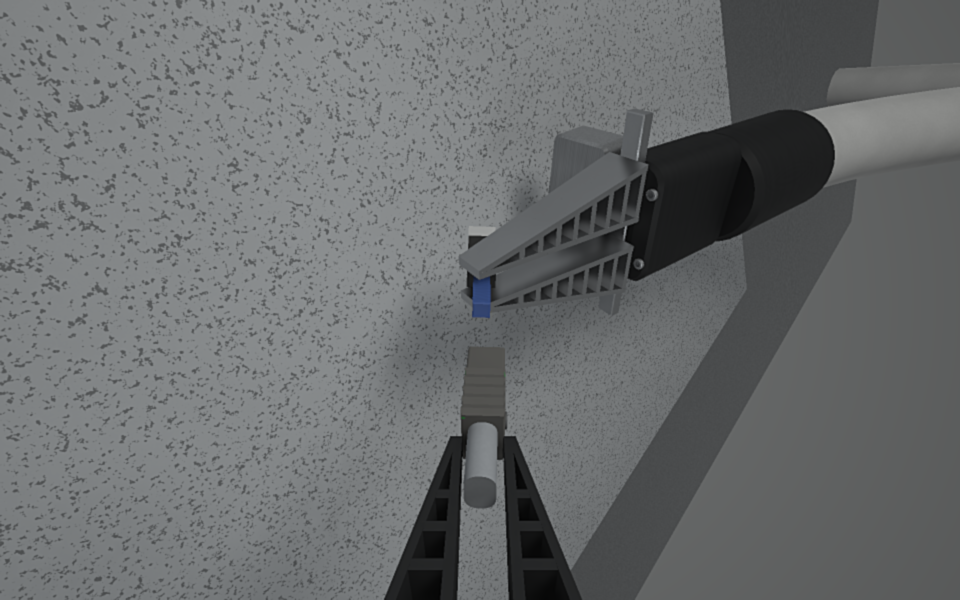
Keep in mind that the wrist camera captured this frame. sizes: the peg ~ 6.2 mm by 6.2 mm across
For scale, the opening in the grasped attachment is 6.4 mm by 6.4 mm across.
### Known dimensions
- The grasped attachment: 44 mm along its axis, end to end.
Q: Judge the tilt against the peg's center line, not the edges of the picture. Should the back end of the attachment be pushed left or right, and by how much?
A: Right, 2°

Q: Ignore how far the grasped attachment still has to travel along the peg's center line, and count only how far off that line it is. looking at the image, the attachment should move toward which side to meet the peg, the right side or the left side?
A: the left side
